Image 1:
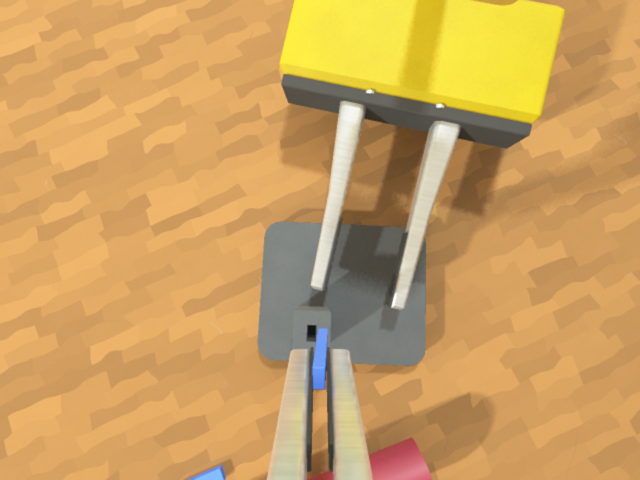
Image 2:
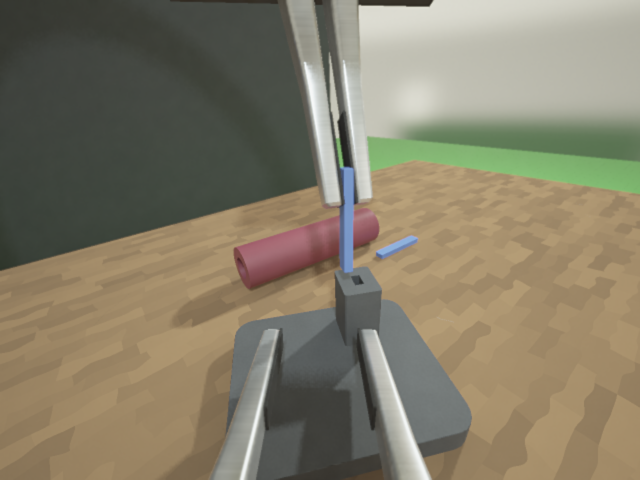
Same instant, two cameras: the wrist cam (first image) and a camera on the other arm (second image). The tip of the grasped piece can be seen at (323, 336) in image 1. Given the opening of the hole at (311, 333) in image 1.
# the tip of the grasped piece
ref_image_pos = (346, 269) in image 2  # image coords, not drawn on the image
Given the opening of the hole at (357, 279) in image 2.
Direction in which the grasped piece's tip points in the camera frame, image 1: [0.04, -0.01, 1.00]
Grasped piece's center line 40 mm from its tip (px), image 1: (319, 372)
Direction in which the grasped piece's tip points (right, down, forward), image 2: [0.03, 0.95, 0.32]
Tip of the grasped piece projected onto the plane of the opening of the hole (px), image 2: (346, 281)
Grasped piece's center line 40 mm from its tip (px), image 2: (346, 180)
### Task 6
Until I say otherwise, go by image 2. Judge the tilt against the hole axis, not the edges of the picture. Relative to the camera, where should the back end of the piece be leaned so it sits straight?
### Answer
Toward the camera
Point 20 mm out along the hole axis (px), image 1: (310, 340)
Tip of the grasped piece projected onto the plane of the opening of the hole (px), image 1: (322, 334)
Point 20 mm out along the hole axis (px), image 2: (357, 242)
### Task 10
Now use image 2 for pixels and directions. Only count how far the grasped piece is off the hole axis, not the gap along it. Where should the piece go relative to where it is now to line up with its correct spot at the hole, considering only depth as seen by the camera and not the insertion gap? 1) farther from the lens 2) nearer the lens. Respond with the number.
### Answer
1
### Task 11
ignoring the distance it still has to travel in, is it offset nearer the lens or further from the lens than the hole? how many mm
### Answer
nearer the lens, 1 mm
